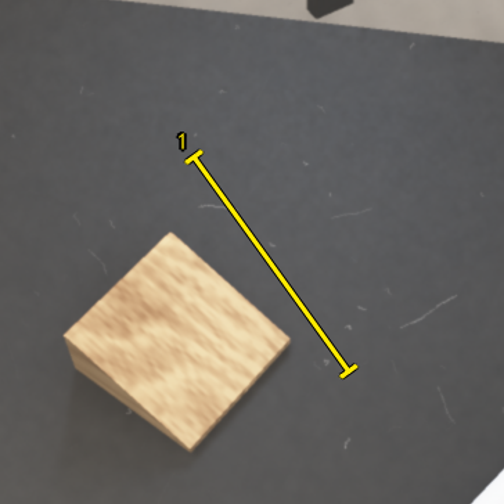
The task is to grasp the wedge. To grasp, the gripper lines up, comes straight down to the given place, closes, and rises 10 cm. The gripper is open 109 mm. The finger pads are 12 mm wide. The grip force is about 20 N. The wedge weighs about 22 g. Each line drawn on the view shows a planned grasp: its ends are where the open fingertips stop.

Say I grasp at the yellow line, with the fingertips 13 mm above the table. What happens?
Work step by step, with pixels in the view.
Open fingertips: [193, 157] and [348, 371]
Way in: clear.
Between the pads: nothing. They close 12 mm to the side of it.
Answer: The fingers miss it, and close on air.
